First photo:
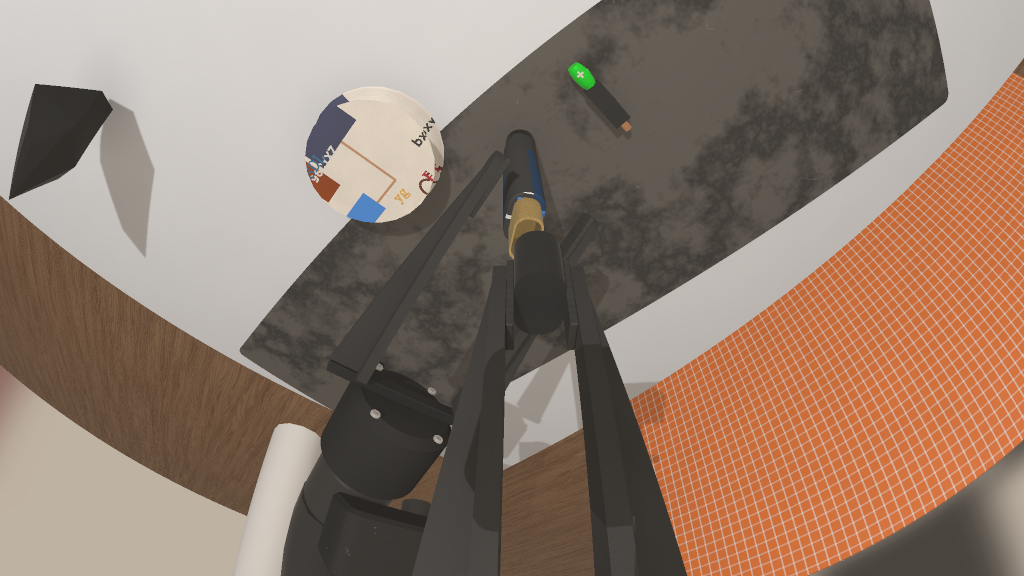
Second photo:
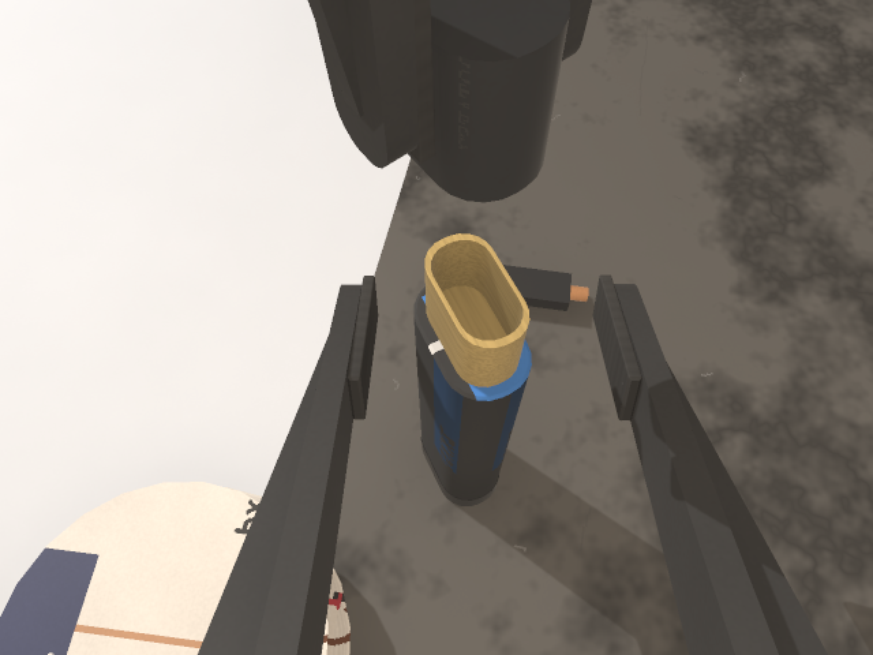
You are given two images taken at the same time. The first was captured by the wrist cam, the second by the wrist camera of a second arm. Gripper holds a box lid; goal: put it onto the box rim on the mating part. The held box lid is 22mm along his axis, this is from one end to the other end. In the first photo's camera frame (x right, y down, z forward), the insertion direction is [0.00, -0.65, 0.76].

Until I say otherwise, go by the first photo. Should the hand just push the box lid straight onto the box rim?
Not yet. Turn the box lid 11° clockwise, as seen from its rear end. Shift the box lid 3.2 mm left and 8.6 mm away from the camera. Then guide it straight on.
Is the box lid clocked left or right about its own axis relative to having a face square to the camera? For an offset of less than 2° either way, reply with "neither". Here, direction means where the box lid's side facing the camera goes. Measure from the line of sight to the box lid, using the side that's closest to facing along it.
Right
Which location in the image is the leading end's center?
x=536, y=261
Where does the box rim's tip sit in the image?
x=526, y=240
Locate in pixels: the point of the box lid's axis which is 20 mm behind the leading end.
x=539, y=300
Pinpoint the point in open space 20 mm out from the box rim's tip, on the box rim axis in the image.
x=528, y=270
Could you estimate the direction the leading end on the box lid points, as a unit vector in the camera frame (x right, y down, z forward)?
[0.03, -0.65, 0.76]
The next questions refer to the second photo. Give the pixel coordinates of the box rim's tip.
x=476, y=288
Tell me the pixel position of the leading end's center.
x=458, y=130
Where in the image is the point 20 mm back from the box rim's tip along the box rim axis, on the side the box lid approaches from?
x=483, y=213
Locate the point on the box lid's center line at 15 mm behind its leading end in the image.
x=459, y=36
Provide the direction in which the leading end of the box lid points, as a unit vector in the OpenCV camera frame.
[0.04, 0.45, 0.89]
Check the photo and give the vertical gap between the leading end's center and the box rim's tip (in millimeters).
26.7 mm
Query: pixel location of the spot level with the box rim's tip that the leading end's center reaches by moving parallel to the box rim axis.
x=453, y=244
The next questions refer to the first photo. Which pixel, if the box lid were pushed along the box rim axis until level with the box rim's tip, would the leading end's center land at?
x=532, y=221
